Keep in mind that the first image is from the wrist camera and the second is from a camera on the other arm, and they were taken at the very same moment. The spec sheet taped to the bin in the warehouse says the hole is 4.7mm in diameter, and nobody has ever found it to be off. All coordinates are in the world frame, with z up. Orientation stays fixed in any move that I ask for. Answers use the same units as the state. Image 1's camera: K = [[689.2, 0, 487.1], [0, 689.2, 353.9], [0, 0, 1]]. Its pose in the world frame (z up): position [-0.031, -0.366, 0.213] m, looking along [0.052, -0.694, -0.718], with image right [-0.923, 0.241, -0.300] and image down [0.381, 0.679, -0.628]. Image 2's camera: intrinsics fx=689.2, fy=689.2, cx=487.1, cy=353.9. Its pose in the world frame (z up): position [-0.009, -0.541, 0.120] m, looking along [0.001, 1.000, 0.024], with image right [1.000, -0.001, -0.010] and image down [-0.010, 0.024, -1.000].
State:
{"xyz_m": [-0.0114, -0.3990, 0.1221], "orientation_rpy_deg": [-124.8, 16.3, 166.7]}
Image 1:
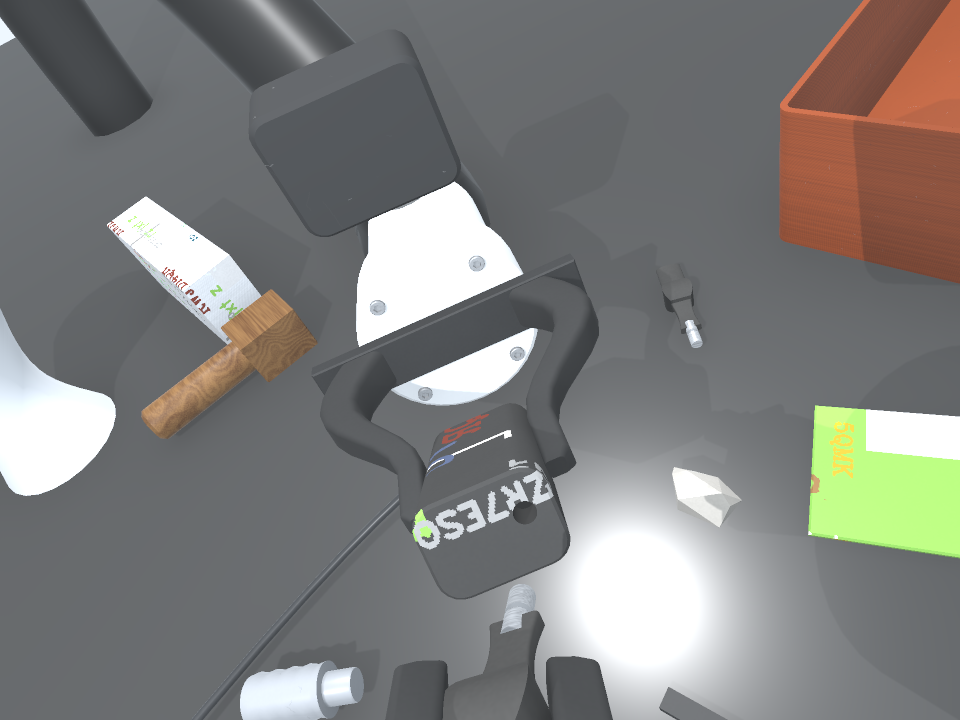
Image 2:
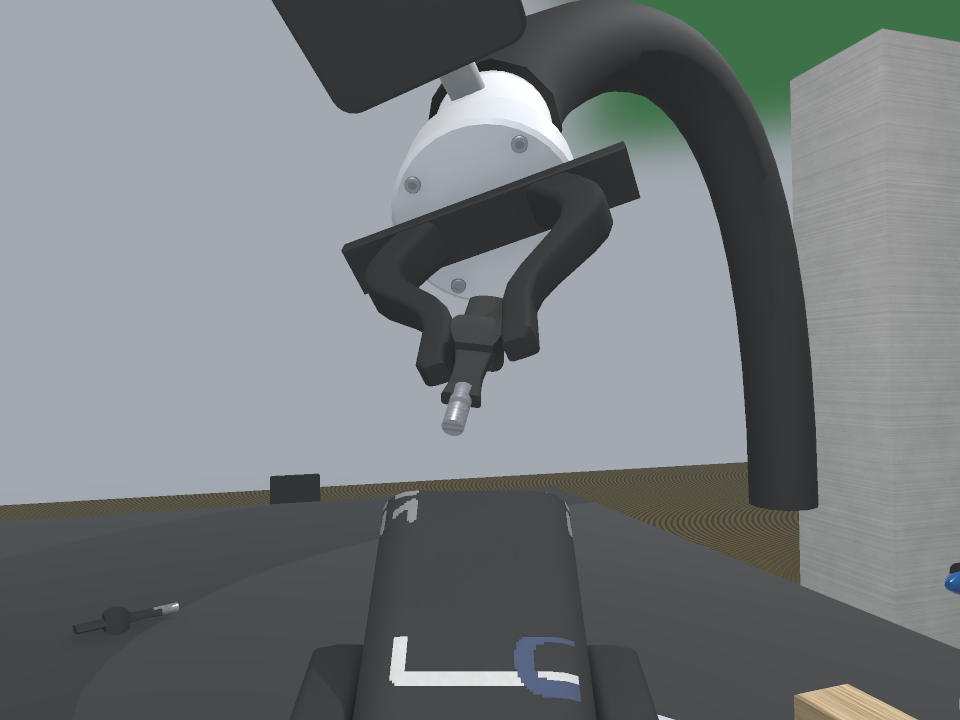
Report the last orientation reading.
[-124.8, 16.3, 166.7]
